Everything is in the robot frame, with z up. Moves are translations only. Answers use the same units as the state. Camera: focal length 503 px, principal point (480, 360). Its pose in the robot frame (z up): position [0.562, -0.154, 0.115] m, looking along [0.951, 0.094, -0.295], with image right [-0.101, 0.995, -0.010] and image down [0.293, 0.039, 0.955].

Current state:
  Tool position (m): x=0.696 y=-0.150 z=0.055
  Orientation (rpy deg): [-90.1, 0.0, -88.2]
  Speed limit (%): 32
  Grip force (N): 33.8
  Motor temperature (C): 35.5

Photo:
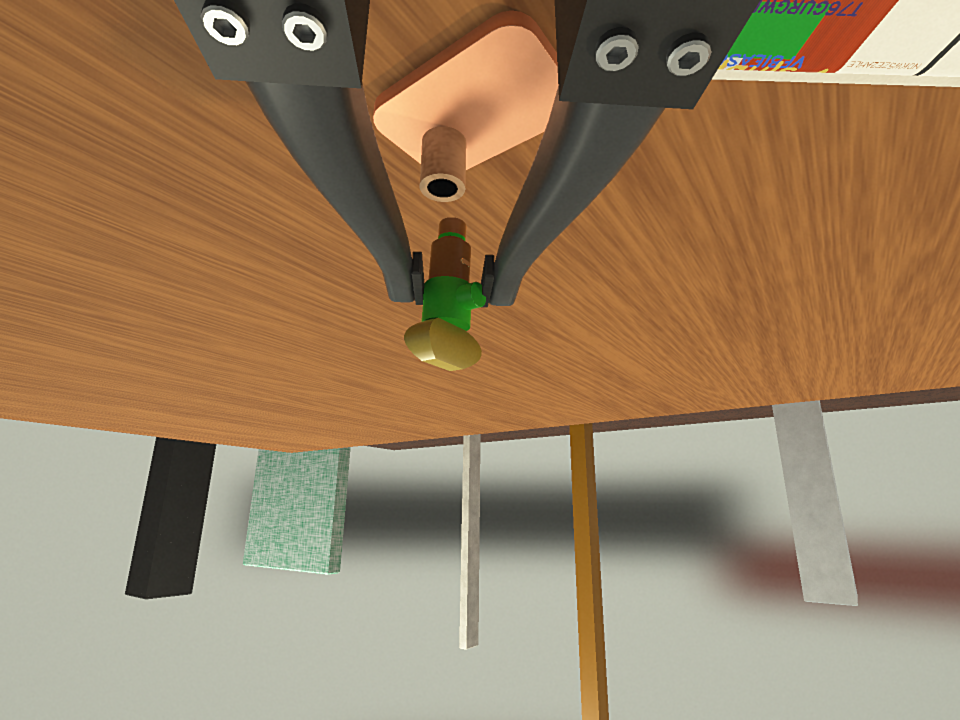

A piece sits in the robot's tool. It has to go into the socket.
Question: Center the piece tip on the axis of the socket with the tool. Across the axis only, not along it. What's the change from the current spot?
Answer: x=-0.001 y=-0.003 z=0.000
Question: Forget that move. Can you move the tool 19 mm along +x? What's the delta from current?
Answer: x=0.019 y=0.000 z=0.000
